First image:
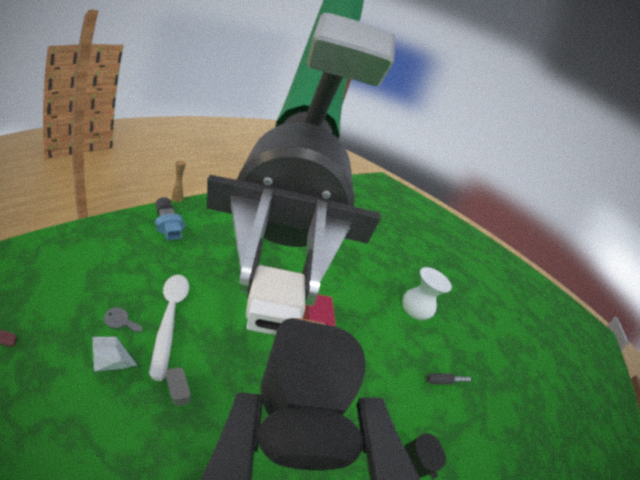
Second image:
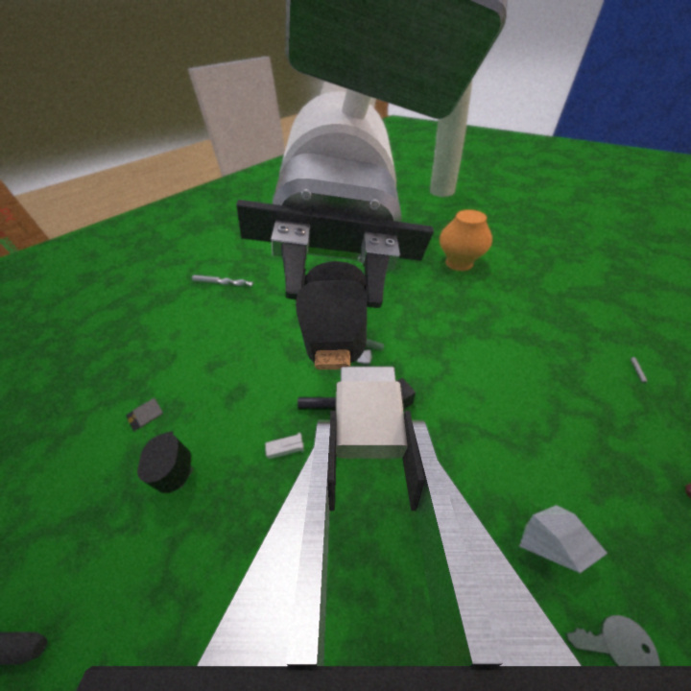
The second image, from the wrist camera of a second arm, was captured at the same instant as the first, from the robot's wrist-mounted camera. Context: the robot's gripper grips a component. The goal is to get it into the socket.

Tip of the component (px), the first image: [309, 323]
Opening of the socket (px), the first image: [273, 325]
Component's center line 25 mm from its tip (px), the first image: [310, 378]
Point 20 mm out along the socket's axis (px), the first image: [267, 367]
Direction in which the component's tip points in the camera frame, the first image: [-0.04, -0.45, 0.89]
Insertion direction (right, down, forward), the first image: [-0.04, -0.45, 0.89]
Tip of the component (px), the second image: [332, 366]
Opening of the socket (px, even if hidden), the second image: [366, 373]
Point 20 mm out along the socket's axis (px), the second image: [364, 332]
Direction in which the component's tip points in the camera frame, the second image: [0.00, 0.80, -0.60]
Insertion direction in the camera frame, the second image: [0.00, 0.80, -0.60]
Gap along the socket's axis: 0 mm
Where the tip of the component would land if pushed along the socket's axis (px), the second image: [332, 367]
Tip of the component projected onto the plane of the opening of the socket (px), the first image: [309, 323]
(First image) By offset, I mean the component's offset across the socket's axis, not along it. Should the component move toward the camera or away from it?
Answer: away
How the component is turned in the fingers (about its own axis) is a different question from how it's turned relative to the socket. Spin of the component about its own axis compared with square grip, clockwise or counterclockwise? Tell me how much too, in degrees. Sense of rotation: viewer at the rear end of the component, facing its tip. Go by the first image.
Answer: 11° clockwise
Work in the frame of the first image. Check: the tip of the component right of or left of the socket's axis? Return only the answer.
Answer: Right
